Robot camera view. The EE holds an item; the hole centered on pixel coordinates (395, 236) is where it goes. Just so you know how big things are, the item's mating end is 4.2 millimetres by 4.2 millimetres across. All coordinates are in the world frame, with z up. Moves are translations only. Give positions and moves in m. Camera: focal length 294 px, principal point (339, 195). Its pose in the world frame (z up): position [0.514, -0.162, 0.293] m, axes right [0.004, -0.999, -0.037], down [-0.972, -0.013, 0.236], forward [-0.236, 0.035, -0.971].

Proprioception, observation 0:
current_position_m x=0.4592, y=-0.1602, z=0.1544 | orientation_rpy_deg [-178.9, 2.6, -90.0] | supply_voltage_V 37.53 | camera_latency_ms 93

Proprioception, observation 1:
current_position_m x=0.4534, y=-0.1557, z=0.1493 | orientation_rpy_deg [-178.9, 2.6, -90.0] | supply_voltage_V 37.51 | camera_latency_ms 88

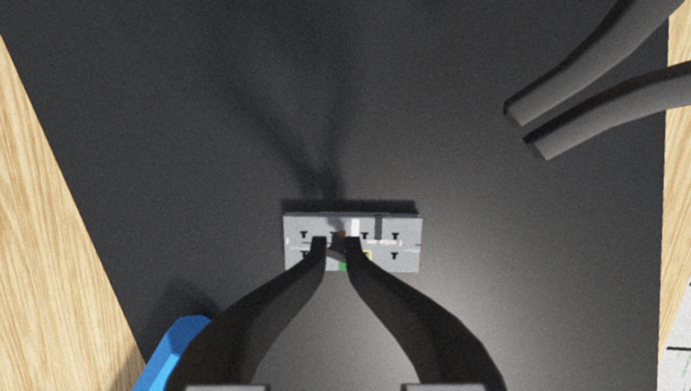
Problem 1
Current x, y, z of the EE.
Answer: x=0.4534, y=-0.1557, z=0.1493

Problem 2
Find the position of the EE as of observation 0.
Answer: x=0.4592, y=-0.1602, z=0.1544

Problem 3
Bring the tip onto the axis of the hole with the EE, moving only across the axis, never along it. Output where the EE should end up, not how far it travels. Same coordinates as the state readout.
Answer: x=0.4524, y=-0.1863, z=0.1493
